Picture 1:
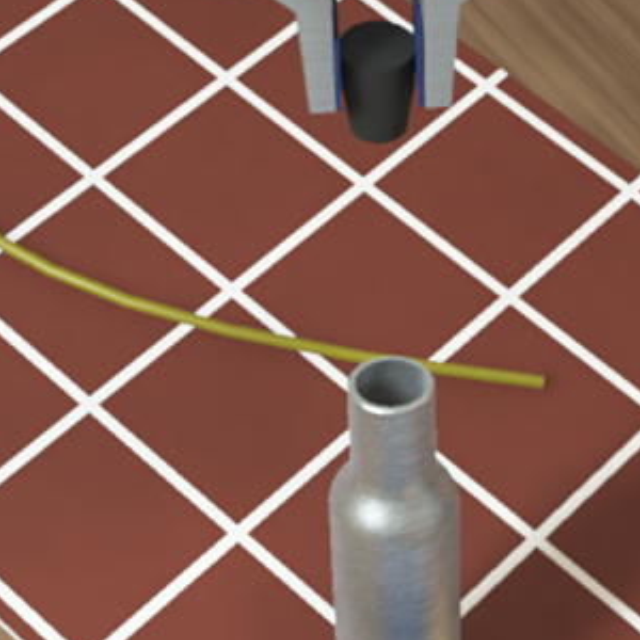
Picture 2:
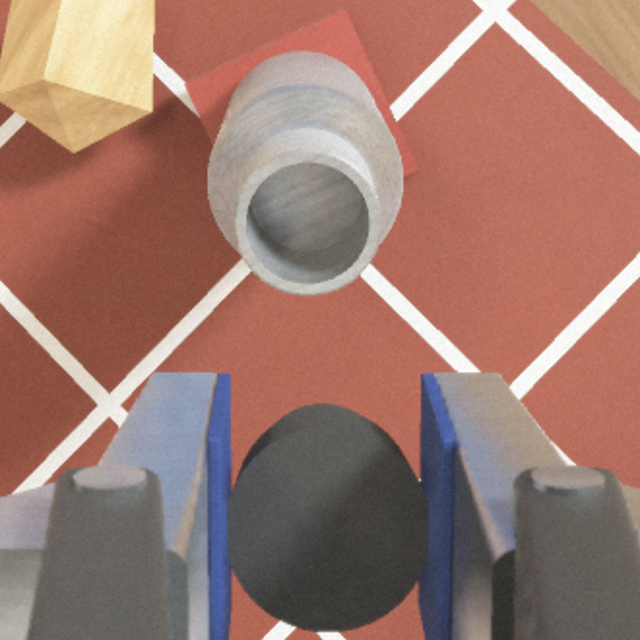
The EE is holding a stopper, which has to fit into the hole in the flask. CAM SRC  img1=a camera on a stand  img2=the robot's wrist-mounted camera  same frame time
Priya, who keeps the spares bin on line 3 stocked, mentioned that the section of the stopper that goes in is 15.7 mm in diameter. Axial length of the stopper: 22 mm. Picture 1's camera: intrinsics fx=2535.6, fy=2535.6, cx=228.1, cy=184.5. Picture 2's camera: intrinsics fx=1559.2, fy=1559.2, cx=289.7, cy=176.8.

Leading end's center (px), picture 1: x=378, y=124
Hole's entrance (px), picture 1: x=390, y=383
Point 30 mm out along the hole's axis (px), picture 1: x=388, y=279
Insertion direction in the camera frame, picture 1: [0.06, 0.81, 0.59]
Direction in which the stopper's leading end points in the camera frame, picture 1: [0.05, 0.73, 0.68]
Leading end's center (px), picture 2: x=323, y=469
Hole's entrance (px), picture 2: x=307, y=223
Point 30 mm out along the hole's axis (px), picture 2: x=310, y=270
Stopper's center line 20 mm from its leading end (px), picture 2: x=327, y=522
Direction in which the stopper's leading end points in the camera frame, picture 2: [0.00, -0.03, 1.00]
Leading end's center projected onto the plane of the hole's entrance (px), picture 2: x=313, y=311
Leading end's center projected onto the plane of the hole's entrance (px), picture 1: x=385, y=349
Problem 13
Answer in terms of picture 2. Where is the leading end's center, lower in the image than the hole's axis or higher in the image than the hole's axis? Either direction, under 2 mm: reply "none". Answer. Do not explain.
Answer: Lower
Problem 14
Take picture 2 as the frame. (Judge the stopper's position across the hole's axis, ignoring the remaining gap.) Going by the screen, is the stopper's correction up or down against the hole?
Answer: The correction is up on the screen.
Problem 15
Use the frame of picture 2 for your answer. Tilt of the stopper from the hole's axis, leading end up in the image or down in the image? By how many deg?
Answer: Down, 7°
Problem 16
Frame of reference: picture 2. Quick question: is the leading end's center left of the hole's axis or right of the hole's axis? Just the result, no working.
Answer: Right
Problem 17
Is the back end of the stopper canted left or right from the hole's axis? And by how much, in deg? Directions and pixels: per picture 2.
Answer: 0°
